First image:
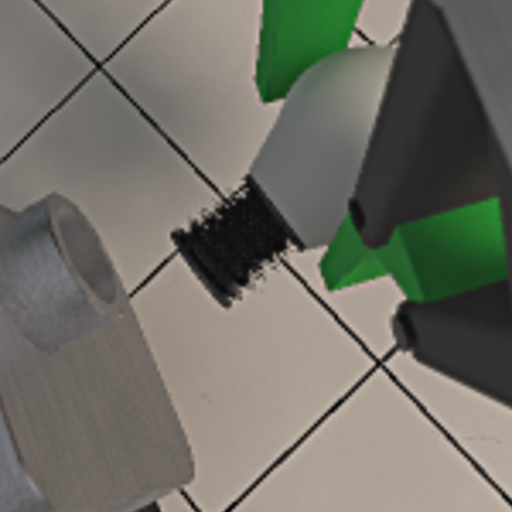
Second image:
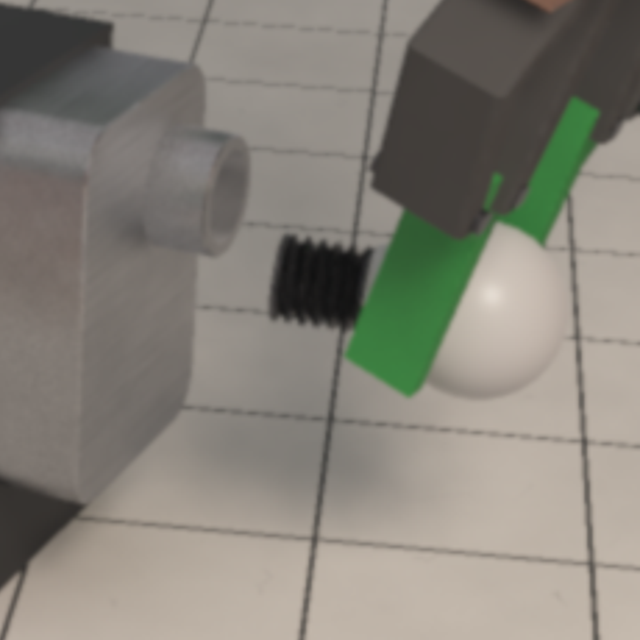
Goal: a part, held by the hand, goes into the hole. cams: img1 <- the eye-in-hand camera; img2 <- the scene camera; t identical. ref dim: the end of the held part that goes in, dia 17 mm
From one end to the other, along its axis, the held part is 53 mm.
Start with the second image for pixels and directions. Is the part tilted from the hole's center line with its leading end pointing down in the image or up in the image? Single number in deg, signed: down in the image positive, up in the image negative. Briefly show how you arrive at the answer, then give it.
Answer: Leading end at [277, 276]
50 mm back along its center line: [551, 323]
If it were straight, that would be at [542, 330]
The difference has a component of 8.7 px up in the image
At about 5.65 px/mm, that's 8.7 / 5.65 = 1.5 mm
Its tail end leans asin(1.5 / 50) = 2° that way, so its leading end points down in the image
Final answer: +2

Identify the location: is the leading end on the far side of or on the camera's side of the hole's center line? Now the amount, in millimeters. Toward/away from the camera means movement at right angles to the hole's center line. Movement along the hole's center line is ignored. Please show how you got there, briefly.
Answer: The second image: leading end at [277, 276], hole at [228, 196]
The first image: leading end at [198, 271], hole at [87, 254]
Let g be the gap along the axis, d the offset away from the second image's camera, and s the offset downward in the second image
s ≈ 12.6 mm
In the second image it looks 11.5 mm out along the axis: 0.94 g + 0.33 d = 11.5
In the first image it looks 11.4 mm across the axis (down is positive): -0.73 d + 0.68 s = 11.4
Solving: g = 13.6 mm, d = -3.9 mm
Final answer: 3.9 mm to the camera's side

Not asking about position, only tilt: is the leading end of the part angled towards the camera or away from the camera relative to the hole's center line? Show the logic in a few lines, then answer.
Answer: If it were straight, the part would be seen about 72° from end-on
It's seen about 83° from end-on
Its tail end leans 83 - 72 = 11° away from the camera, so its leading end points towards the camera
Final answer: Towards
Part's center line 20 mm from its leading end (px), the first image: [291, 200]
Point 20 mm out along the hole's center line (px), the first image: [193, 197]
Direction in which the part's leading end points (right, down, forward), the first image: [-0.80, 0.61, -0.01]
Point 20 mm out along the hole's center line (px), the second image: [329, 216]
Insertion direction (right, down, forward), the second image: [-0.92, -0.19, 0.35]
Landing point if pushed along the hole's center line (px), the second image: [208, 262]
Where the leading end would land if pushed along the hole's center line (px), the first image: [129, 307]

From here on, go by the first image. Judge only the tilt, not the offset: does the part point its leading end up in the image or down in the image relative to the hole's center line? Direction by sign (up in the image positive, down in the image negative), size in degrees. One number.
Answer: -9

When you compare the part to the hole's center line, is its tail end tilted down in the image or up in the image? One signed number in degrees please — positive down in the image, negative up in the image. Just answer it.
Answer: -9
